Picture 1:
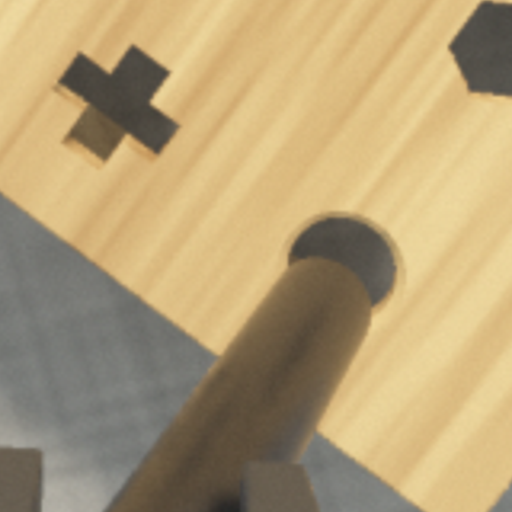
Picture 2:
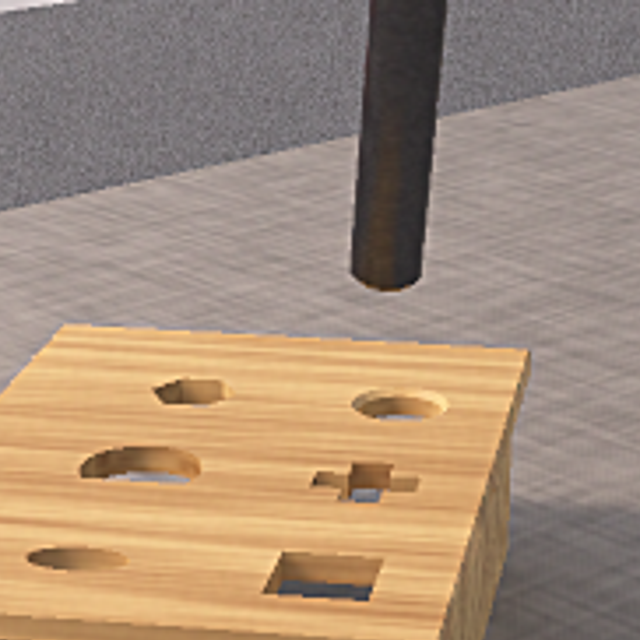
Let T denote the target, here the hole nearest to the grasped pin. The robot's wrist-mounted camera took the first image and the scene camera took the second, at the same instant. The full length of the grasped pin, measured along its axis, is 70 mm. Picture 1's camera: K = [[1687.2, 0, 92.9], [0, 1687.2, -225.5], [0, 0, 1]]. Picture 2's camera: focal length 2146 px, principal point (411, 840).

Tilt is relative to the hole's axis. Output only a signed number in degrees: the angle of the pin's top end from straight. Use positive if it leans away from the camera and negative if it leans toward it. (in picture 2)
-10
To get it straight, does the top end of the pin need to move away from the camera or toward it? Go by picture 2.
Away
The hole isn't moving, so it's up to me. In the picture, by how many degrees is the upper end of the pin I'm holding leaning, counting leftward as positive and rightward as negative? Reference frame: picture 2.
-5°
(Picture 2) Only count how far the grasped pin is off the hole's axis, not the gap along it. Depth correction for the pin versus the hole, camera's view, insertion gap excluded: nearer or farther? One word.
farther
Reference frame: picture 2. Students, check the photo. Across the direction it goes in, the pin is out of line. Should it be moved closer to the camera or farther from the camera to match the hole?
Farther
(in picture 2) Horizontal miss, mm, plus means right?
-2.0 mm
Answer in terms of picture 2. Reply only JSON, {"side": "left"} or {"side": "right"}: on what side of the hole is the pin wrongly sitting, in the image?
{"side": "left"}
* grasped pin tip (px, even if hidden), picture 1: (323, 304)
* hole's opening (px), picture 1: (341, 274)
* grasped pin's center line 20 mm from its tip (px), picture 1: (267, 391)
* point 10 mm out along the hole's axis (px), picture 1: (339, 310)
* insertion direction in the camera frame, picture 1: [0.16, -0.04, 0.99]
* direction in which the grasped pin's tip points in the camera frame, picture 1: [0.34, -0.04, 0.94]
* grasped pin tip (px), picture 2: (384, 279)
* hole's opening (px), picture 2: (400, 403)
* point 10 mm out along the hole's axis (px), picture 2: (400, 327)
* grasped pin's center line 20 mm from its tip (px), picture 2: (398, 120)
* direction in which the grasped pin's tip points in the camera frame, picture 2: [-0.09, 0.75, 0.65]
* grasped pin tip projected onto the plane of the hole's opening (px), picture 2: (384, 410)
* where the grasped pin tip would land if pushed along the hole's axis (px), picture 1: (327, 244)
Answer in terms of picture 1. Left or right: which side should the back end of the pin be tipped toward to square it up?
Right
